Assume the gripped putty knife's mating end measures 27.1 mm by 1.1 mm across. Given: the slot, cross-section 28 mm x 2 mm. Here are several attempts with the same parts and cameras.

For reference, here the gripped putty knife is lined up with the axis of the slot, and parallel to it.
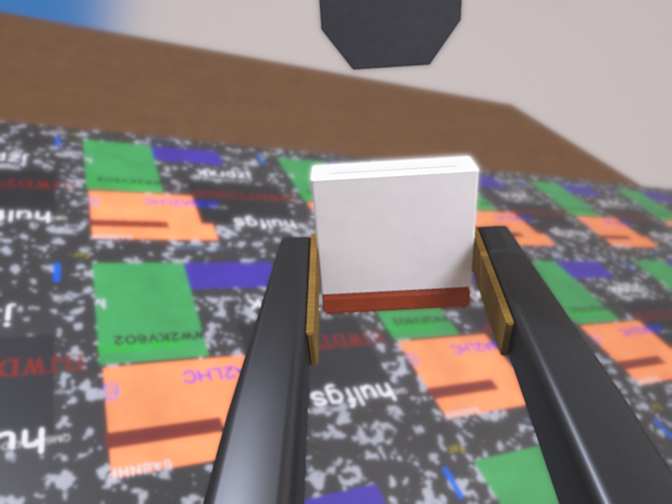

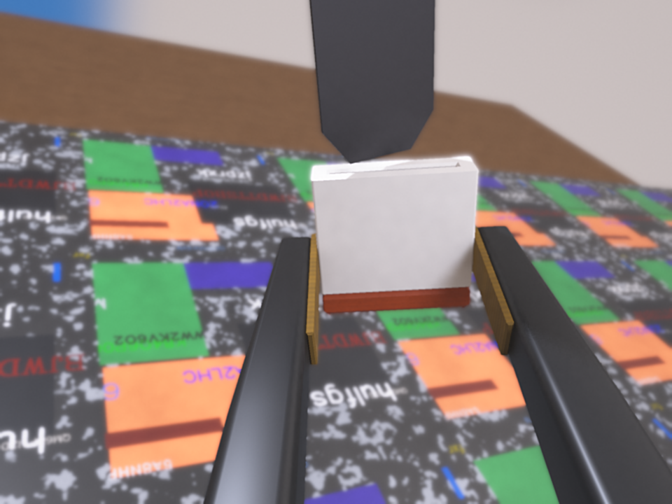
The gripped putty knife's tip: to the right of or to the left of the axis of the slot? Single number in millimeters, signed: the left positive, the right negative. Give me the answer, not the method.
2.5
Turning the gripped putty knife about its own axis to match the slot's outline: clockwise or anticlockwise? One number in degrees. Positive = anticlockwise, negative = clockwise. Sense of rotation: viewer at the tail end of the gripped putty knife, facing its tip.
-26
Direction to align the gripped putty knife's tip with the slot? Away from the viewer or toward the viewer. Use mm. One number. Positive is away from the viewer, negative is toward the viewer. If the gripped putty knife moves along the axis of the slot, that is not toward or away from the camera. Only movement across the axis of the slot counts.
-1.7
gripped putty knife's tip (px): (380, 156)
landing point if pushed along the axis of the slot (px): (381, 166)

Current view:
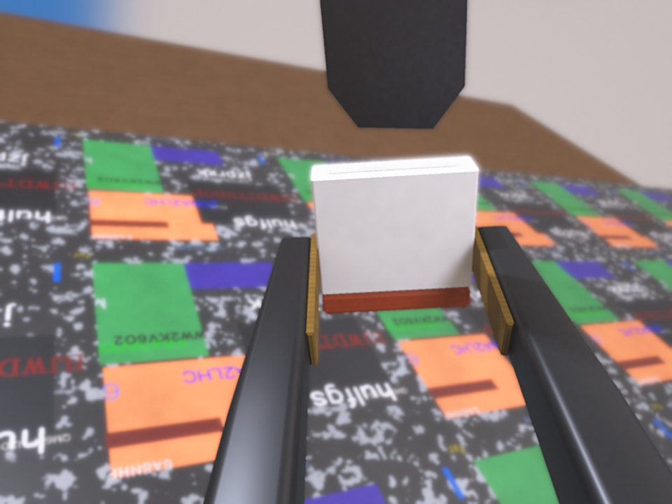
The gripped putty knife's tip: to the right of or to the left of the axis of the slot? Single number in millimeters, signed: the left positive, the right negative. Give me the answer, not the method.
-0.6
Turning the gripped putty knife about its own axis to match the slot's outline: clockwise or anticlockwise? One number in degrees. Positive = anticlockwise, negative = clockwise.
20
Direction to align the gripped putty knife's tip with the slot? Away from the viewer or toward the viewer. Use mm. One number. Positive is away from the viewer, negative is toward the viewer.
6.3
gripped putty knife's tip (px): (394, 128)
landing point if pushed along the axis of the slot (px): (395, 178)

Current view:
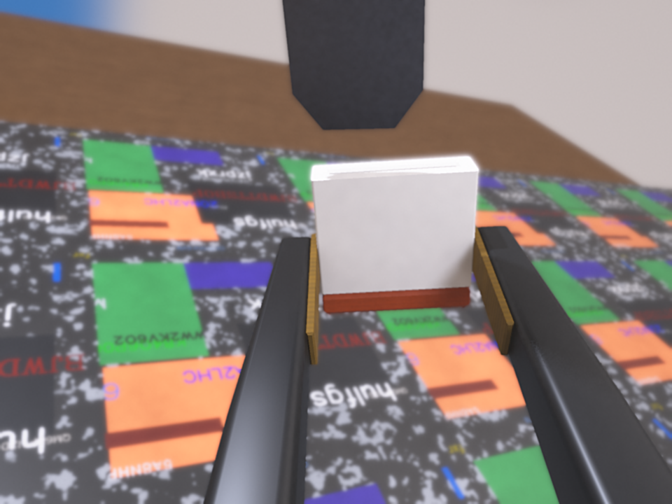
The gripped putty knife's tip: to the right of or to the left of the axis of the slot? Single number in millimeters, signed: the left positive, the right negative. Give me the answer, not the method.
7.1
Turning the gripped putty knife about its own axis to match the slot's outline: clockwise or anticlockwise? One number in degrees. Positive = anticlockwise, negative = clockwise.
7
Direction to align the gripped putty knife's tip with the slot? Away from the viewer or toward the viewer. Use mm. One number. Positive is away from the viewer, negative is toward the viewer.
-0.1
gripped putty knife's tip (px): (358, 129)
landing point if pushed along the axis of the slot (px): (360, 169)

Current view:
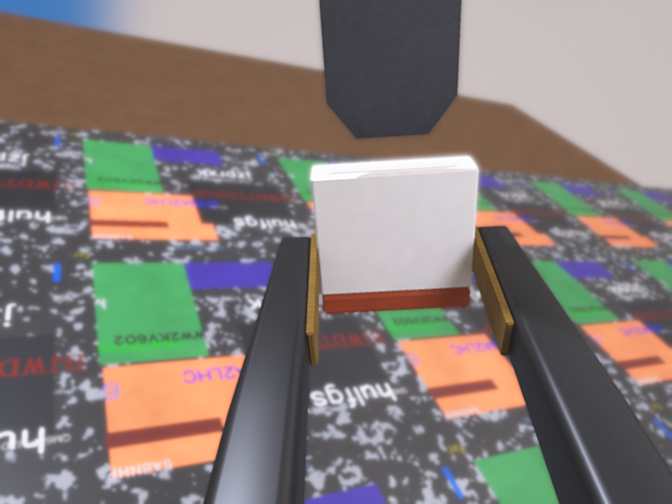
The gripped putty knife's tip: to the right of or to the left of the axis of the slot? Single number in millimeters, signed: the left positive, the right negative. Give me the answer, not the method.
0.0
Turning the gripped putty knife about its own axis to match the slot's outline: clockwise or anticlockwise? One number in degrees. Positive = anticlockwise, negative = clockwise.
0
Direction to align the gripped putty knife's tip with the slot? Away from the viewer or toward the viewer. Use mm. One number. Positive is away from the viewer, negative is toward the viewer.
0.0
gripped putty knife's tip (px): (392, 136)
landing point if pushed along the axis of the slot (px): (392, 168)
